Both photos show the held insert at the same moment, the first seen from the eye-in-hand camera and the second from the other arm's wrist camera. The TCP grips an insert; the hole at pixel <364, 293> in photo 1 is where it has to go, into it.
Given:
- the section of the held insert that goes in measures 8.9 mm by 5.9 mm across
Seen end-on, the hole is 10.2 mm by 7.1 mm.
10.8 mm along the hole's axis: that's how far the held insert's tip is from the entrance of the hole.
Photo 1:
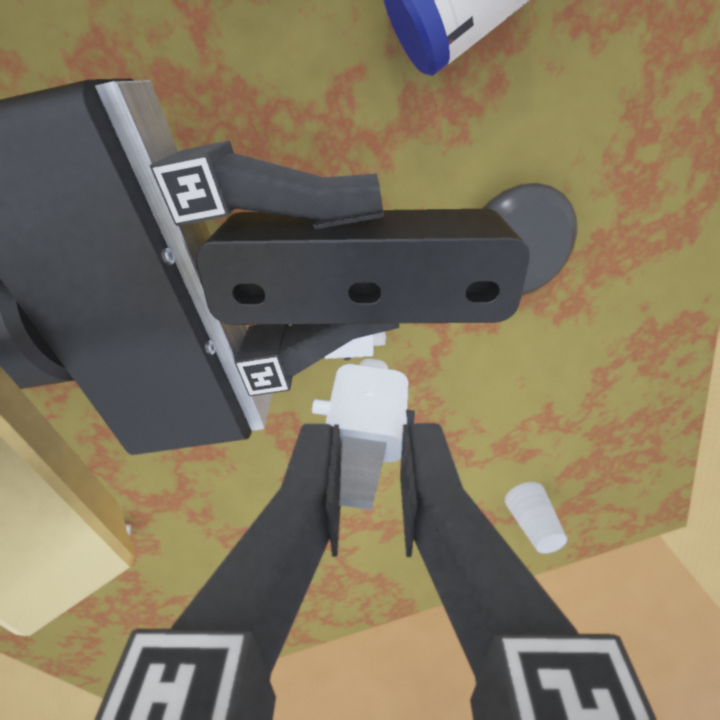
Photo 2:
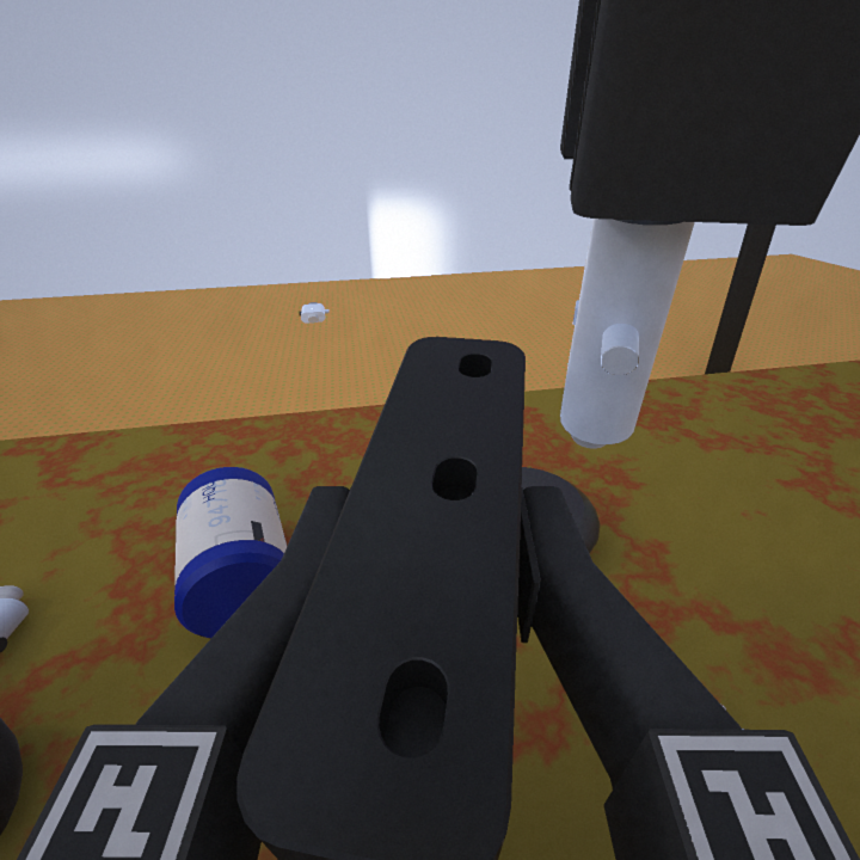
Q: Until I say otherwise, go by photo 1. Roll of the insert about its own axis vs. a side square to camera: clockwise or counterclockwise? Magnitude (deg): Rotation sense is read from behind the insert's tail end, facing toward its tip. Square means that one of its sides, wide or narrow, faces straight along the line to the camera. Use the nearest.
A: Clockwise, 1 deg
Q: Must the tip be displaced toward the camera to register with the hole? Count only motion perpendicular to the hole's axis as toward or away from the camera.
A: Yes
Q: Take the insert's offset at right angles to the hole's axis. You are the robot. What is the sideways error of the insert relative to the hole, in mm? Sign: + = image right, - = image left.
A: +2.7 mm
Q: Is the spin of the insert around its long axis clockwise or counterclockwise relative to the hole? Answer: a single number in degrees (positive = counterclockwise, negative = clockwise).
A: -7
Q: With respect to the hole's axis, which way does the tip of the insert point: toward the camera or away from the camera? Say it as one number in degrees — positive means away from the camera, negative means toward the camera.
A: 2
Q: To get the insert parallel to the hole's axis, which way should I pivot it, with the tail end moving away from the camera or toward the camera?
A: Away
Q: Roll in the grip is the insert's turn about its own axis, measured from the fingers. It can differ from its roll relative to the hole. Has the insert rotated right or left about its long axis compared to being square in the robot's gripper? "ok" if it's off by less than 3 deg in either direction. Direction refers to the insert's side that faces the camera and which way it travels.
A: Right
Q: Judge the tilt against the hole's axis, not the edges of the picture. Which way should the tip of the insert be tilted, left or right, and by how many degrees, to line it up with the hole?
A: Left, 5 degrees
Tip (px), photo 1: x=373, y=366
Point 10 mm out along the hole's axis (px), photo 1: x=364, y=308
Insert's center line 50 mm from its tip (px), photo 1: x=356, y=496
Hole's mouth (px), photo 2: x=455, y=477
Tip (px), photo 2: x=590, y=428
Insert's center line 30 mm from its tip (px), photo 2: x=635, y=231
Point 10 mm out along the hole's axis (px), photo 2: x=456, y=430
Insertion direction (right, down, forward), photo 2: [0.01, 0.78, 0.63]
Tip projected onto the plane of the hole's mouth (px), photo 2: x=578, y=479
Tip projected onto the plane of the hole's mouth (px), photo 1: x=373, y=348
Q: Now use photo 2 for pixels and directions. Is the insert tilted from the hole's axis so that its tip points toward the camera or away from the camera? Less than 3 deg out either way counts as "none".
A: Away
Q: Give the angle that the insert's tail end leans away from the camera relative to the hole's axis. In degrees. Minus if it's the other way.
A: -5
